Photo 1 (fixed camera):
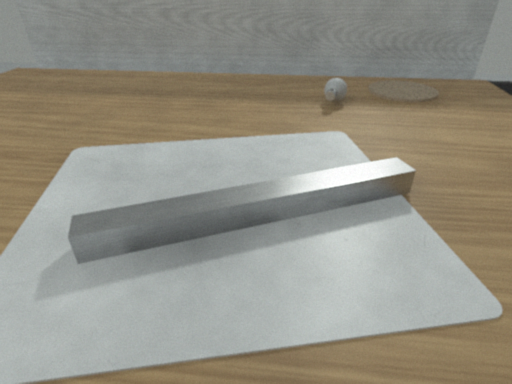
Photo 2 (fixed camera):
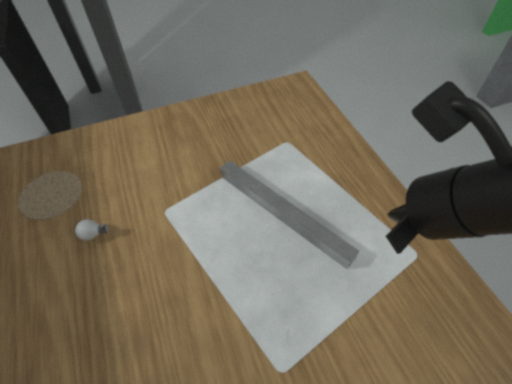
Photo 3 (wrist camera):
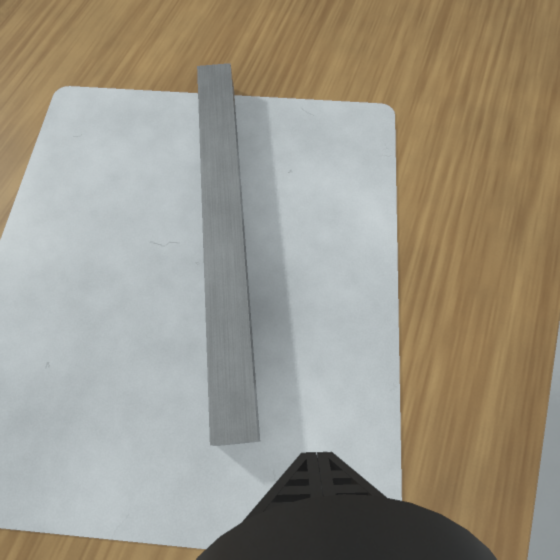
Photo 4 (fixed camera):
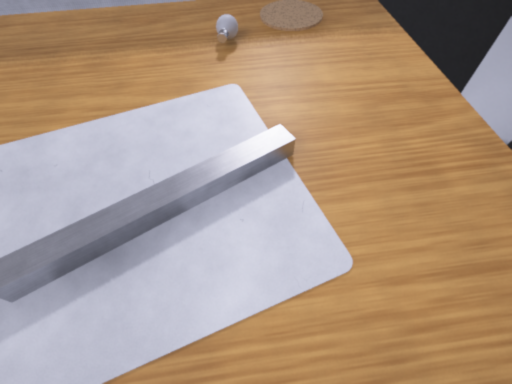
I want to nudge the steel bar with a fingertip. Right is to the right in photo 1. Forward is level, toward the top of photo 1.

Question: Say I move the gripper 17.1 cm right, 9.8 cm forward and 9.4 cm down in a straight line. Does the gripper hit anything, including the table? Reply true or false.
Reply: true
